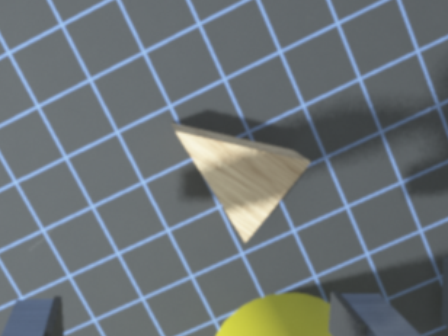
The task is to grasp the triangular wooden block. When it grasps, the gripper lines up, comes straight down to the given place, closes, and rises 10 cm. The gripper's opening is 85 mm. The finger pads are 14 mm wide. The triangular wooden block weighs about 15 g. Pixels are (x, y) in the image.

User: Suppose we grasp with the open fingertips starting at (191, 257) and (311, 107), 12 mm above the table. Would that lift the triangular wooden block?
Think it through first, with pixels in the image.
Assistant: Way in: clear.
The fingers overlap it by 9 mm from their tips.
Width at the pads: 40 mm
Once gripped, the pads press on it about 20° from head-on.
Weight: about 15 g
Center of mass: (238, 172), 7 mm horizontally from the middle of where it's gripped
The pads can hold that.
Answer: Yes
